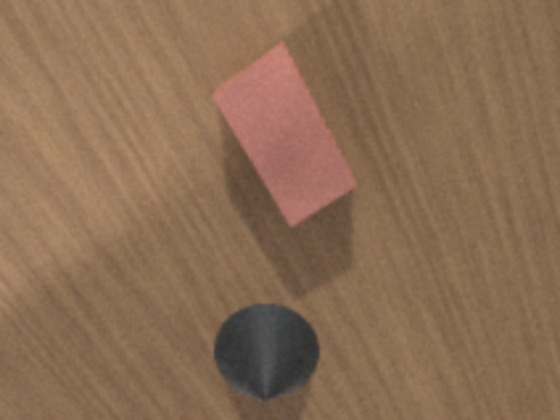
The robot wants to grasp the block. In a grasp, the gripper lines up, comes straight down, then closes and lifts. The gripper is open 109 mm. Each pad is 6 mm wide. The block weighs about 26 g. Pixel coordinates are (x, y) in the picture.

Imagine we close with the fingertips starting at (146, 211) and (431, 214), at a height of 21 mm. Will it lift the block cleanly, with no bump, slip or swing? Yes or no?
No
